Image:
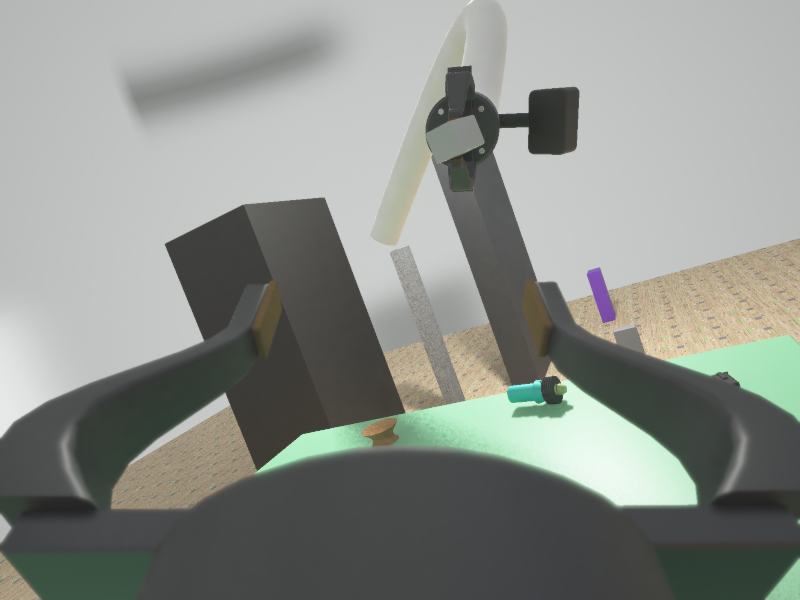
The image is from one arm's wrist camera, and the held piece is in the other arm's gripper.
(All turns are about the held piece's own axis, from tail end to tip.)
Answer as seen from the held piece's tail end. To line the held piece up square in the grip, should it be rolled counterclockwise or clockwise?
Counterclockwise
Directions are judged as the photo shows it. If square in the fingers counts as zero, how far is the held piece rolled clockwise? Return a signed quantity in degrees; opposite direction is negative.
-23
